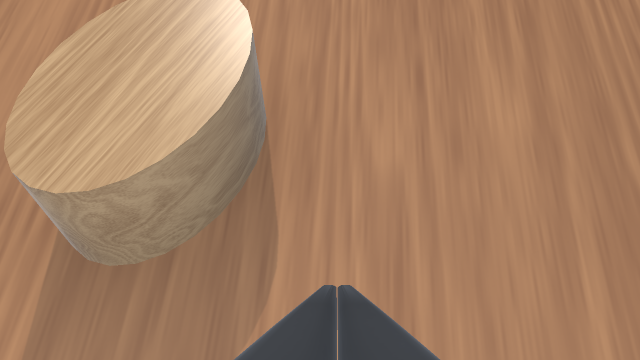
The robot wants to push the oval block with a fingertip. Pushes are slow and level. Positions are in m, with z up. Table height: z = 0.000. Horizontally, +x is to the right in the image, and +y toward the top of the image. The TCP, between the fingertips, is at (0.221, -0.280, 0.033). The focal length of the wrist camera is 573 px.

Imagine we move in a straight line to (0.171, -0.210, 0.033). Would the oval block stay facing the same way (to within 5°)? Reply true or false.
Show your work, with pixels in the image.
The push goes from (337, 297) to (165, 76).
In the image, it goes mostly up.
The center of mass is at (155, 120). Projected to the push's height, it's at (143, 90).
The push's line passes right of the center of mass.
Pushing up, right of the center of mass, turns it counterclockwise.
Answer: false
